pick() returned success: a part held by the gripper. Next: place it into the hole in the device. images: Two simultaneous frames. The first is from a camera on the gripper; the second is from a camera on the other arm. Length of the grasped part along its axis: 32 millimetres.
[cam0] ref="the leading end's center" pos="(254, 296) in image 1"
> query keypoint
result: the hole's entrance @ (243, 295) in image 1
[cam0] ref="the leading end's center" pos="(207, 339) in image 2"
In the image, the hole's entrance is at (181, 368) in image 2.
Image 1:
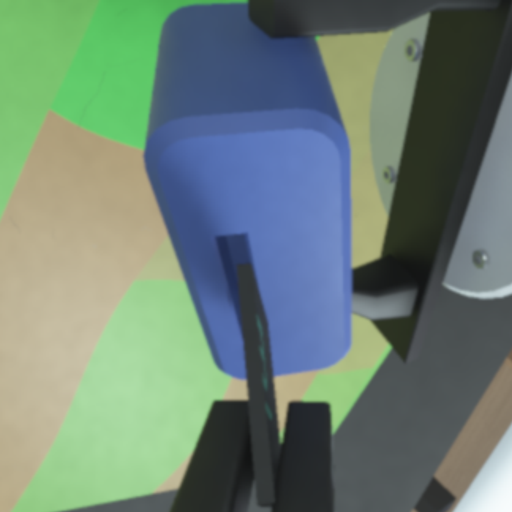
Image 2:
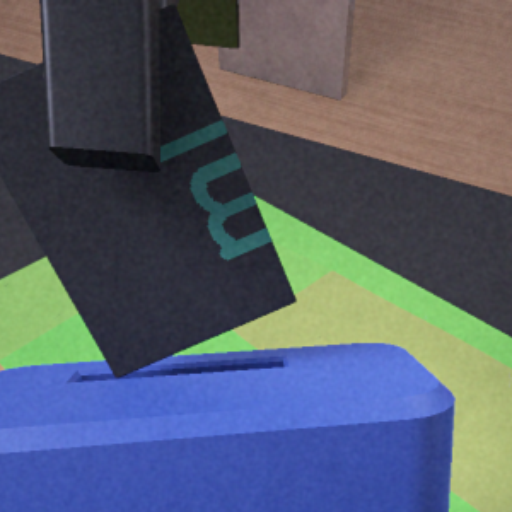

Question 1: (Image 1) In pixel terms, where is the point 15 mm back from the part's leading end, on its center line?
(263, 387)
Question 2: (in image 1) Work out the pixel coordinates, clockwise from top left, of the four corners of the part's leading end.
(236, 263), (251, 262), (268, 321), (256, 322)
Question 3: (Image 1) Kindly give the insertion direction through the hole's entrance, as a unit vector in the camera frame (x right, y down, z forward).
[-0.20, -0.75, 0.63]
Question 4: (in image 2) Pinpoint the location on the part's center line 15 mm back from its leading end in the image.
(148, 218)
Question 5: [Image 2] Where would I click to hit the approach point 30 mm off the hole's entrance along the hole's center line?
(145, 102)
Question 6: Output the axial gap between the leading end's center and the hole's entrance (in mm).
4.1
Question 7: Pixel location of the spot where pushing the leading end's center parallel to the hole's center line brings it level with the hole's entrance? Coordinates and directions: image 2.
(210, 371)
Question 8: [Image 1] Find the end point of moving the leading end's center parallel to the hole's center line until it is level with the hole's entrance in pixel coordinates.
(252, 278)
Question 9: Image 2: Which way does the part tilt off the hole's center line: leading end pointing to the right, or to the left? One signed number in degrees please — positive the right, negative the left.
19
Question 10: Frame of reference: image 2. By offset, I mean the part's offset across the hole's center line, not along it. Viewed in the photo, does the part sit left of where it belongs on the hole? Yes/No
No
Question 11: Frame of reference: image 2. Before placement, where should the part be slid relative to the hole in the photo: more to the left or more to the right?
It should be slid more to the left.
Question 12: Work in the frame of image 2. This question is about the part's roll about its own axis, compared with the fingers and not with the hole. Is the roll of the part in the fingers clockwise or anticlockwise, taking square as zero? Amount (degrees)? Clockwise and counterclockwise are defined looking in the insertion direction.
5° clockwise
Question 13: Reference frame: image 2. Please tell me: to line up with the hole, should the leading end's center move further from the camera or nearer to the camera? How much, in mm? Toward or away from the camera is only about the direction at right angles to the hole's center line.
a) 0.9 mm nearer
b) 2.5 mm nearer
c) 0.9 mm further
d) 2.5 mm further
d
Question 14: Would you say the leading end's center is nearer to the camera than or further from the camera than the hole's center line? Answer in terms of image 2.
Nearer
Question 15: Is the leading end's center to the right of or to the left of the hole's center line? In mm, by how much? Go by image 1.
1.7 mm right
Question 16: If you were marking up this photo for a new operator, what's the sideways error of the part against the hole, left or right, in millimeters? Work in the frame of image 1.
Right, 1.7 mm
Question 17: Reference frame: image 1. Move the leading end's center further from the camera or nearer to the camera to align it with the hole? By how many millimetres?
4.0 mm further
